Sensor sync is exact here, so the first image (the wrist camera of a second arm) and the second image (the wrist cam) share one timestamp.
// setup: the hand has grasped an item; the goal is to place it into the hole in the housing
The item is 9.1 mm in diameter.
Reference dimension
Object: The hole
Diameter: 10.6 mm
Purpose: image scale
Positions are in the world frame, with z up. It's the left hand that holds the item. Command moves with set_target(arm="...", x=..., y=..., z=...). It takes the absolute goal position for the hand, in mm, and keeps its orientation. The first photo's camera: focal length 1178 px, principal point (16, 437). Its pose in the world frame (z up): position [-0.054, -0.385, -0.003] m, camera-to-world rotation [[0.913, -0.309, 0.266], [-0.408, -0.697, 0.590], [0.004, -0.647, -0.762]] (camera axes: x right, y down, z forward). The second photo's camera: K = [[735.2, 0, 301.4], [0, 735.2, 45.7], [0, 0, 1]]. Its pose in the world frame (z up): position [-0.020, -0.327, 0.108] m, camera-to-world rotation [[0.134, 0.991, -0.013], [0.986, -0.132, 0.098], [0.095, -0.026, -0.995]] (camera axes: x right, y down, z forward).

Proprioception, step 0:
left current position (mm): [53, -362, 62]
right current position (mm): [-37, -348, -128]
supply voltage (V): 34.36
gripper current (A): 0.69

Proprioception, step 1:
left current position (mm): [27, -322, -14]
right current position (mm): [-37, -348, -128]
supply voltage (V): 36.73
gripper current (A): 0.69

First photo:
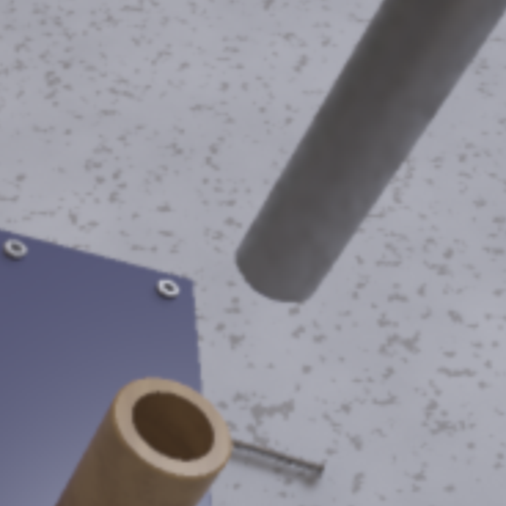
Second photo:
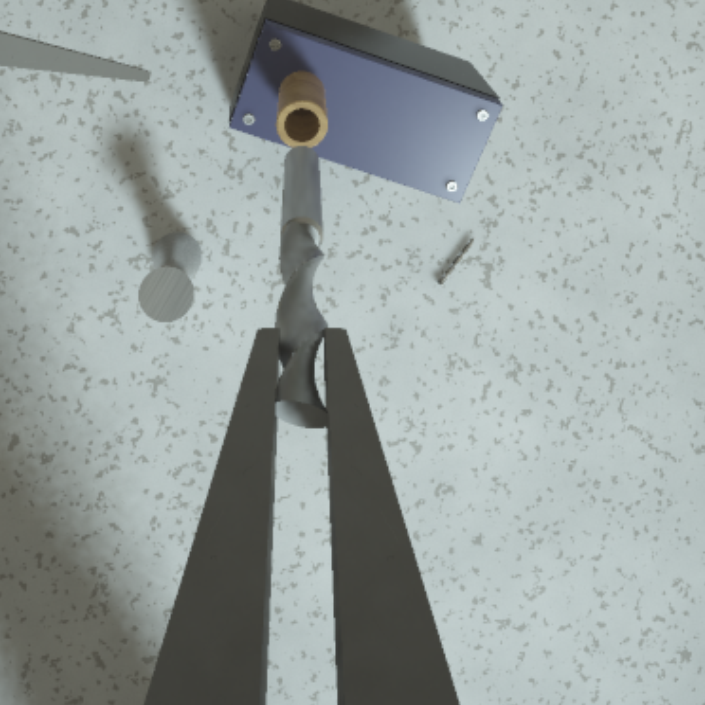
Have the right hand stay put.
set_target(arm="right", x=-37, y=-348, z=-128)
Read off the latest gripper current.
0.69 A
